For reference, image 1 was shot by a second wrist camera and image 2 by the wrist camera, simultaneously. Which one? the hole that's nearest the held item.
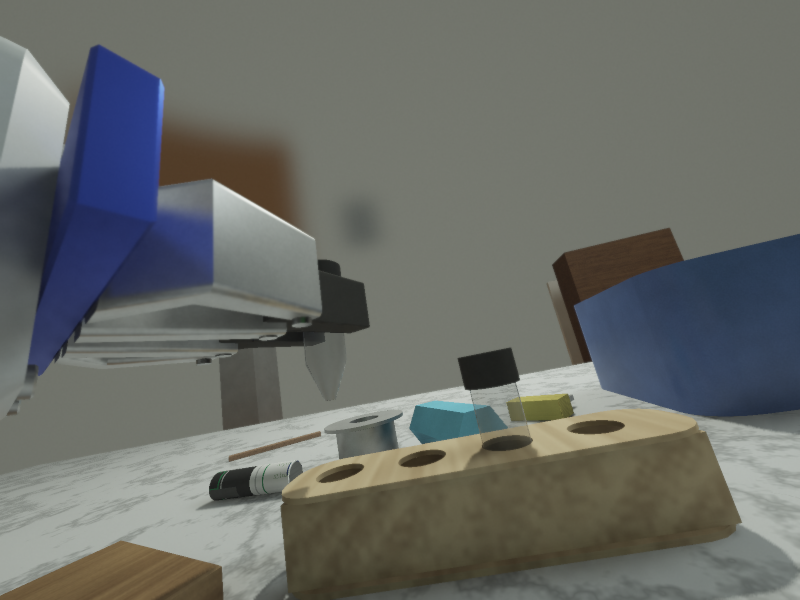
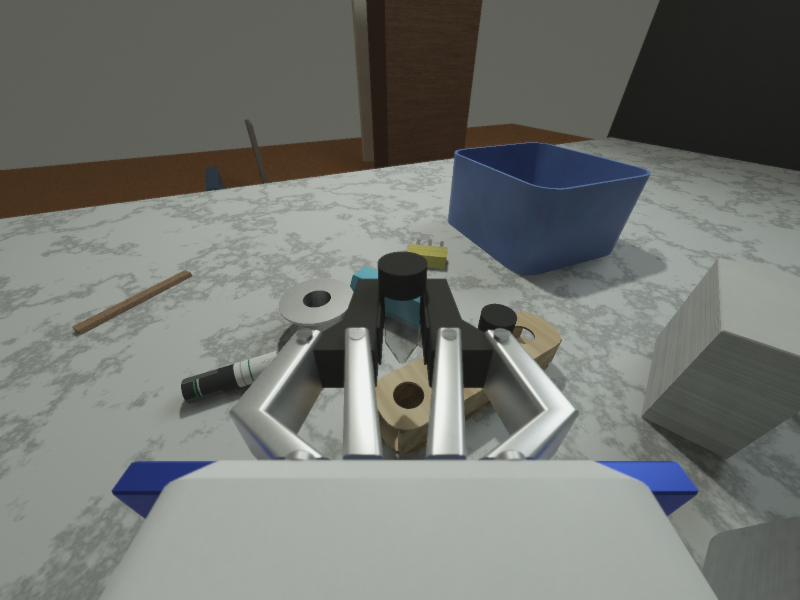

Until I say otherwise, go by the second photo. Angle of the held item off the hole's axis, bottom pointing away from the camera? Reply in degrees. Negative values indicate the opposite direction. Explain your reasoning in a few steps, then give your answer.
If it were straight, the held item would be seen about 40° from end-on
It's seen about 43° from end-on
Its back end leans 43 - 40 = 3° away from the camera, so its bottom points towards the camera
Answer: -3
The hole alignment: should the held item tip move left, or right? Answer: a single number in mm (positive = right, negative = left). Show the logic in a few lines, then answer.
Bottom at (402, 360), hole at (408, 394)
Gap along the axis ≈ 22.3 mm
Pushed straight in, it lands at (401, 390)
Its miss has a component of 6.8 px left
Scale that way ≈ 2.03 px/mm
Offset = 6.8 / 2.03 = 3.3 mm
Answer: +3.3
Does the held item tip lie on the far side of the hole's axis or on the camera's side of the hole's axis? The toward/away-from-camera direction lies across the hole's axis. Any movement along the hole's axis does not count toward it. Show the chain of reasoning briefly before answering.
The second photo: bottom at (402, 360), hole at (408, 394)
The first photo: bottom at (330, 400), hole at (340, 472)
Let g be the gap along the axis, d the offset away from the second photo's camera, and s the offset to the right in the second photo
s ≈ -3.4 mm
In the second photo it looks 14.4 mm out along the axis: 0.56 g + 0.83 d + 0.02 s = 14.4
In the first photo it looks 22.6 mm out along the axis: 0.97 g + 0.15 d - 0.2 s = 22.6
Solving: g = 22.2 mm, d = 2.4 mm
Answer: Far side
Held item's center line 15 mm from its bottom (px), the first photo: (326, 357)
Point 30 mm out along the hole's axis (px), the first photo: (327, 377)
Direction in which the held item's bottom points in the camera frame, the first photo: [0.16, 0.95, -0.26]
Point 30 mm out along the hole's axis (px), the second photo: (409, 353)
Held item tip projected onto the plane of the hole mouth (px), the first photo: (339, 469)
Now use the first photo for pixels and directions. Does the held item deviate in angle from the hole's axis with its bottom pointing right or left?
Left
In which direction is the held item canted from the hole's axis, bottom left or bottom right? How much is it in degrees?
2° left
